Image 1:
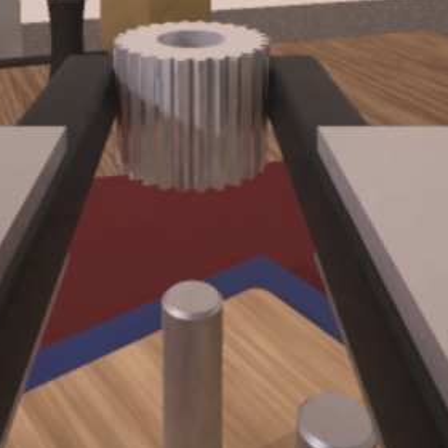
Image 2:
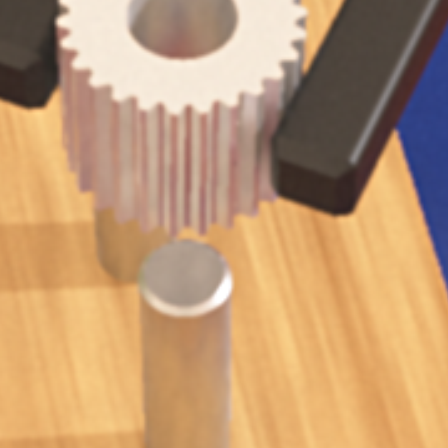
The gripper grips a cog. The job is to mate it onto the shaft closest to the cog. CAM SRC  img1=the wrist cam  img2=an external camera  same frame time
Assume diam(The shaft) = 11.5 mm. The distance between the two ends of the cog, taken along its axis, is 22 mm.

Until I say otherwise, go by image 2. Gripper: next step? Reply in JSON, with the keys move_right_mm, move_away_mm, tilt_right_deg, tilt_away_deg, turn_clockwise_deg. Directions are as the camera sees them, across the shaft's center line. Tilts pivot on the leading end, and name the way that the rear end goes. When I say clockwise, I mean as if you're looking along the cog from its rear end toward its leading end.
{"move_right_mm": 0.1, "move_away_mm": 0.3, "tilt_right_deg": -1, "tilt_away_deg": -2, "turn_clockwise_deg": 0}
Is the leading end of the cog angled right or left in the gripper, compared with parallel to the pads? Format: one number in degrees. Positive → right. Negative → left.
0
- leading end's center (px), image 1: (192, 156)
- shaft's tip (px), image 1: (192, 296)
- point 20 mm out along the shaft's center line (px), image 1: (192, 195)
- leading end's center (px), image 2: (181, 142)
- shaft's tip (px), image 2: (184, 273)
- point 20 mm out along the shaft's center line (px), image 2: (182, 178)
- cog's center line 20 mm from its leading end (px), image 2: (181, 29)
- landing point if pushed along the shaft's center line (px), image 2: (183, 275)
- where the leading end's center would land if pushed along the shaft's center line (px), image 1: (192, 295)
